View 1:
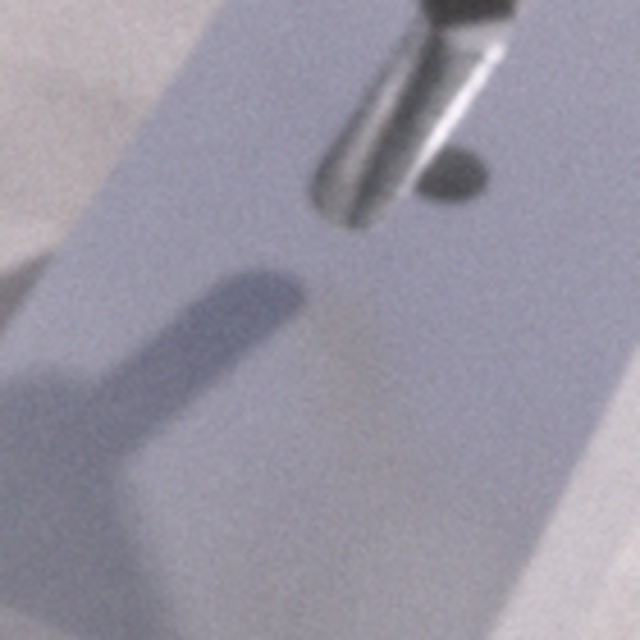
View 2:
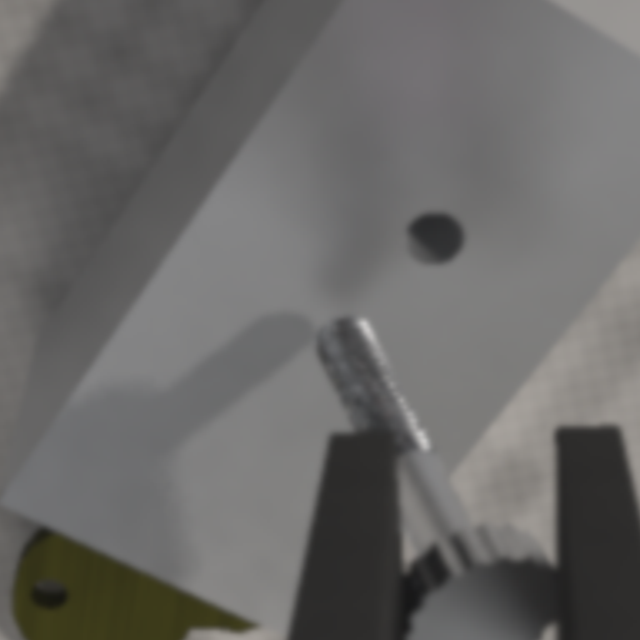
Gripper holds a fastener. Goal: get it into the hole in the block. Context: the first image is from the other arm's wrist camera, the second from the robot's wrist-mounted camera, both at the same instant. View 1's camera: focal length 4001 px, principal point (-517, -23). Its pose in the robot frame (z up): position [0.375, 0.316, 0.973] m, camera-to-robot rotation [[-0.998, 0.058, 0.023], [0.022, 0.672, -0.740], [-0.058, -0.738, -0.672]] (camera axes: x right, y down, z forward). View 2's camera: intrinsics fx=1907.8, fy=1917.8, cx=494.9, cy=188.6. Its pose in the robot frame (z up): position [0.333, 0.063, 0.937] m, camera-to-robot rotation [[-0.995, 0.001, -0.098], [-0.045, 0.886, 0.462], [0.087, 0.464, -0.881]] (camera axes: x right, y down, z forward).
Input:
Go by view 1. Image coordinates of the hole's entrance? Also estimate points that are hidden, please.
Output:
(445, 173)
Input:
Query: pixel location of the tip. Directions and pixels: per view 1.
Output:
(343, 203)
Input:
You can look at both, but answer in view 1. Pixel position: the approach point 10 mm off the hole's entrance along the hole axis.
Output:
(463, 56)
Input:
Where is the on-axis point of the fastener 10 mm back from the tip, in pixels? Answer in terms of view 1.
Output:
(412, 100)
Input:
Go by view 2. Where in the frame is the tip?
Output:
(341, 337)
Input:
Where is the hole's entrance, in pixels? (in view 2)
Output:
(434, 238)
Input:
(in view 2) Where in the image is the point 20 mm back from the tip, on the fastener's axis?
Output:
(422, 495)
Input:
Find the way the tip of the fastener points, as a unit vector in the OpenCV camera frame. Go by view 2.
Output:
[-0.37, -0.54, 0.75]
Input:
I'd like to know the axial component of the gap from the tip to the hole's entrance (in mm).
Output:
5
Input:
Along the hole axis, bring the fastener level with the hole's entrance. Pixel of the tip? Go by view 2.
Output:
(340, 307)
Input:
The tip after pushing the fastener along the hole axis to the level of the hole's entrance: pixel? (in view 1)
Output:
(336, 259)
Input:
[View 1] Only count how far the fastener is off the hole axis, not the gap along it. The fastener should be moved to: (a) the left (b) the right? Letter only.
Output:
b
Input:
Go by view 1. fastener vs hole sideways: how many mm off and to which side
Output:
6 mm, left
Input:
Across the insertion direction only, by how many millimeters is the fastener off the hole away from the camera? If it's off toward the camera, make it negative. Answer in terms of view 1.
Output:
-9 mm
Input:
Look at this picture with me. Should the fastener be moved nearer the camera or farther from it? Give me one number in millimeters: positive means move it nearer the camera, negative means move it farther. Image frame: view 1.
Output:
-9 mm
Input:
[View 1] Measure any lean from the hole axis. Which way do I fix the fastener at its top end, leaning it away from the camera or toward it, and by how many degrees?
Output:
Away from the camera, 2°
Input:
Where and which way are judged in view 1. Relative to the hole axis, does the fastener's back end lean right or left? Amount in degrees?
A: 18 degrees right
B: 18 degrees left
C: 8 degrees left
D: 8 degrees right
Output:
A
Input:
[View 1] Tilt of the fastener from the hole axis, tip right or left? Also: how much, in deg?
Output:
18 degrees left
